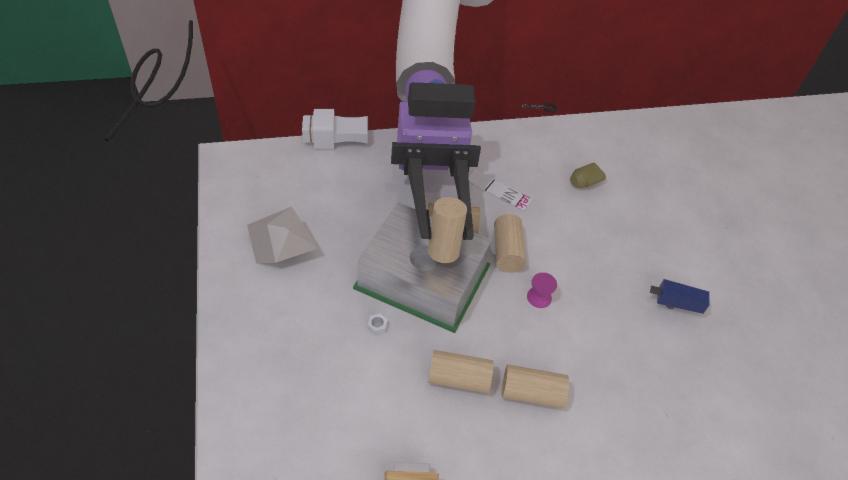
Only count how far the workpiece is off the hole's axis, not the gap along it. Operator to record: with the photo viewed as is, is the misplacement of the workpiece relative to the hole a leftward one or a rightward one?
Rightward
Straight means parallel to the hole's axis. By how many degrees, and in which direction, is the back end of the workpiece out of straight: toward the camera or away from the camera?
9°, away from the camera
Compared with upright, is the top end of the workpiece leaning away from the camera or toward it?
away
